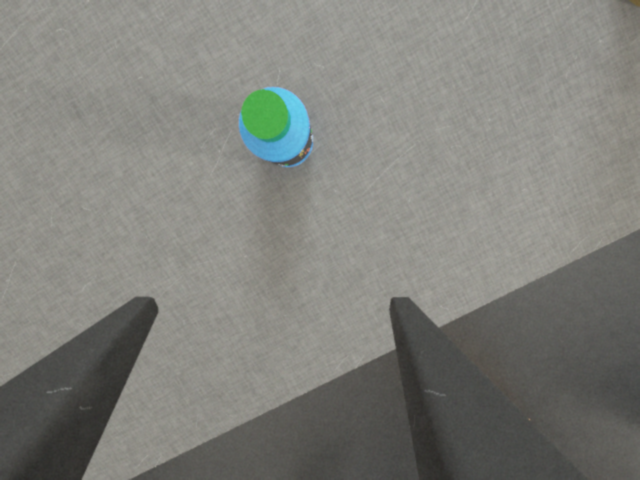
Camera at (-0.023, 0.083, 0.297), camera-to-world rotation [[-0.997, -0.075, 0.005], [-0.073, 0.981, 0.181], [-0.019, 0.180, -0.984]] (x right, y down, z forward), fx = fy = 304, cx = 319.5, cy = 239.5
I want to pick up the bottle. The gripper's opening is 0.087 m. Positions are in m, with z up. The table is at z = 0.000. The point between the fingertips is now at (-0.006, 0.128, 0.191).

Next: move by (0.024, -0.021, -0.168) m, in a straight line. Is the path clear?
Yes

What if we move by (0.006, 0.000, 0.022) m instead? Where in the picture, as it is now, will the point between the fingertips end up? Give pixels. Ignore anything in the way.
(238, 329)

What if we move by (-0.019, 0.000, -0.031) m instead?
(324, 281)

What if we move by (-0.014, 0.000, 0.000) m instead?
(309, 306)

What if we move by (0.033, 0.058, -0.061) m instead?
(231, 350)
